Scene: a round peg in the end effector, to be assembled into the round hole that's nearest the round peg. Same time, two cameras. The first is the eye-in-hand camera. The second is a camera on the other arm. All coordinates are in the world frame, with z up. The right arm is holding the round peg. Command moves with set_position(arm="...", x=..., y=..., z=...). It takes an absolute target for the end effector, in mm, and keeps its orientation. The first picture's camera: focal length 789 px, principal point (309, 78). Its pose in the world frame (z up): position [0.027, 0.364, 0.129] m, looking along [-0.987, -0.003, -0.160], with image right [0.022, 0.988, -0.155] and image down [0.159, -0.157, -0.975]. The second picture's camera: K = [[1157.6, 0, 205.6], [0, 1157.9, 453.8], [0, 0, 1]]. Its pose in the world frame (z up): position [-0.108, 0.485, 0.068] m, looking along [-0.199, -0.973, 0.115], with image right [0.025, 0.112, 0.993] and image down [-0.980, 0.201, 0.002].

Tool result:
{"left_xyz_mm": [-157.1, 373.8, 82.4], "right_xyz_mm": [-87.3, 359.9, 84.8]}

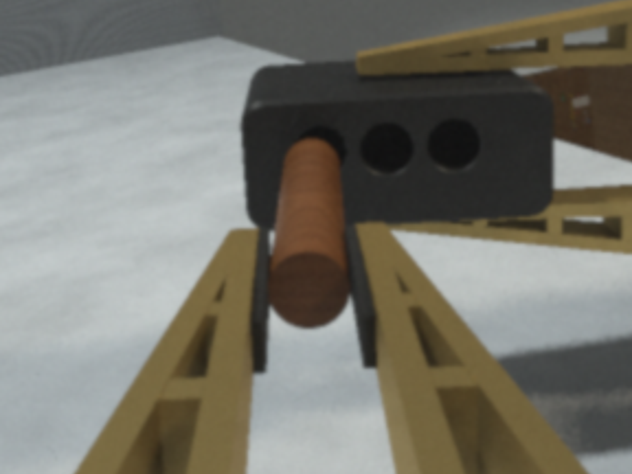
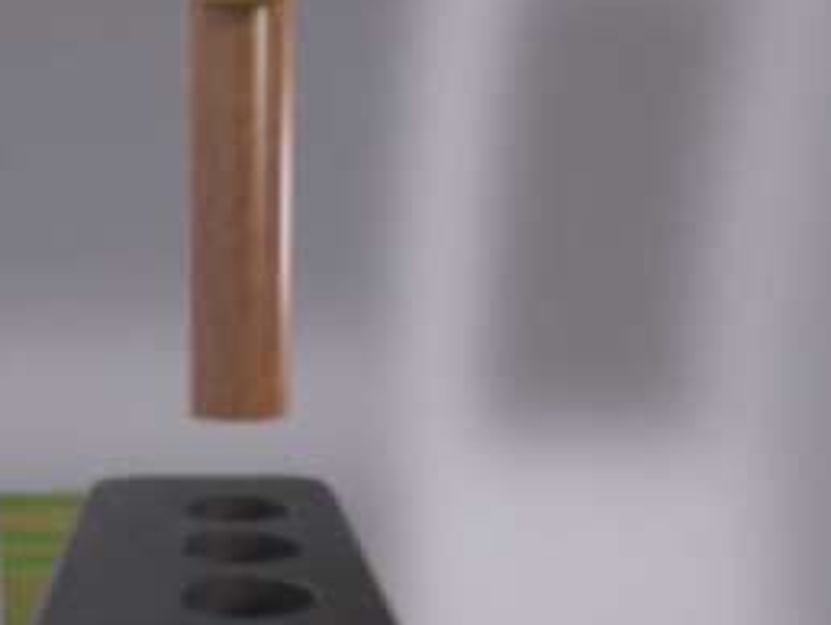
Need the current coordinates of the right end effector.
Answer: [-87.3, 359.9, 84.8]
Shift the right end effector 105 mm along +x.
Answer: set_position(arm="right", x=17.7, y=359.9, z=84.8)
